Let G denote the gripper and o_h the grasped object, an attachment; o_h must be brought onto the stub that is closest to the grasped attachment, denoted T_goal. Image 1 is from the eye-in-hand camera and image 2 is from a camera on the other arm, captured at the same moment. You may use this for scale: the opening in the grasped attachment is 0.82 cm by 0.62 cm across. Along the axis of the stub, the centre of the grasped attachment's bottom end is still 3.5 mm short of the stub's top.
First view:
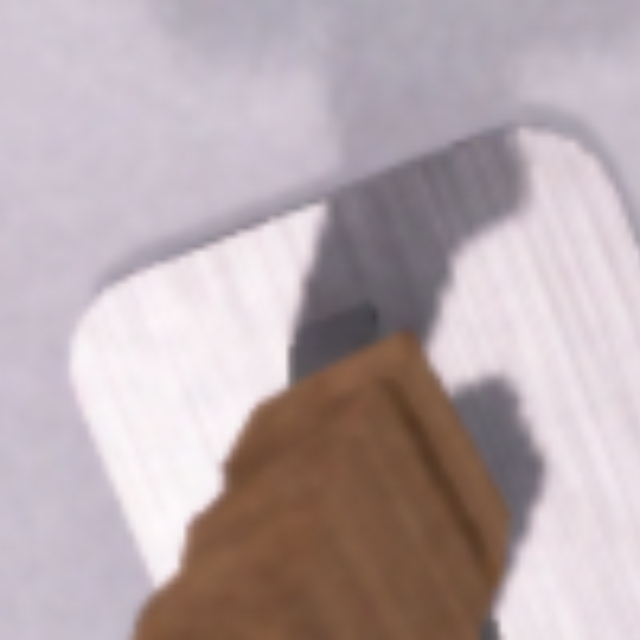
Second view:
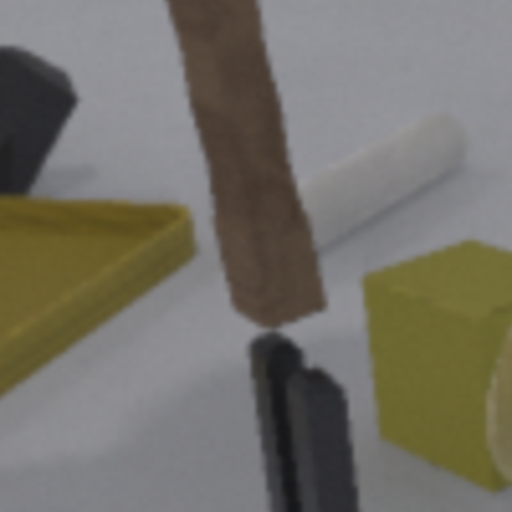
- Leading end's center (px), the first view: (381, 464)
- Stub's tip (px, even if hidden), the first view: (358, 487)
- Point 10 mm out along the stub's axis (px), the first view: (360, 520)
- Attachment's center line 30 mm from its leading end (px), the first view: (337, 599)
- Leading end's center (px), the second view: (280, 309)
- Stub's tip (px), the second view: (274, 338)
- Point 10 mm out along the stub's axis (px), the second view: (265, 272)
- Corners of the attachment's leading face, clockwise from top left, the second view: (231, 310), (292, 287), (329, 309), (267, 333)
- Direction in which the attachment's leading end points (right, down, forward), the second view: [0.15, 0.92, 0.37]
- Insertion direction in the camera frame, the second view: [0.08, 0.94, 0.33]
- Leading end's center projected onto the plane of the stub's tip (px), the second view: (283, 332)
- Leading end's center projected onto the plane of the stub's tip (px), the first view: (380, 454)
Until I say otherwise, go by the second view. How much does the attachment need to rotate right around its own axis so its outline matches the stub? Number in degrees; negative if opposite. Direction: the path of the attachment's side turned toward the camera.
-6
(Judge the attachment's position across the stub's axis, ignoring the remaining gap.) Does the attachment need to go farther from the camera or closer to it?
Closer to the camera, by 1.7 mm.
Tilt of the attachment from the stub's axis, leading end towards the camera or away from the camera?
Away
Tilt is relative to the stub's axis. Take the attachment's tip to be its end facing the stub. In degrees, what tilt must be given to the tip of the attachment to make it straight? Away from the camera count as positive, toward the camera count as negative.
-2°
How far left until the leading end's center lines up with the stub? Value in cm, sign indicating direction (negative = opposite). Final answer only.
0.14
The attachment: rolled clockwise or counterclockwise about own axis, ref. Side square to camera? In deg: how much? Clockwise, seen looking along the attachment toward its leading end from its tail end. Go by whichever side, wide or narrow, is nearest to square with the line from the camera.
Can't tell exactly from this view: somewhere between 15 deg counterclockwise and 44 deg counterclockwise. A closer look or another angle would help.
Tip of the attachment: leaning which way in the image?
Right
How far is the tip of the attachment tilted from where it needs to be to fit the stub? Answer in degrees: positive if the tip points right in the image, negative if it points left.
+5°
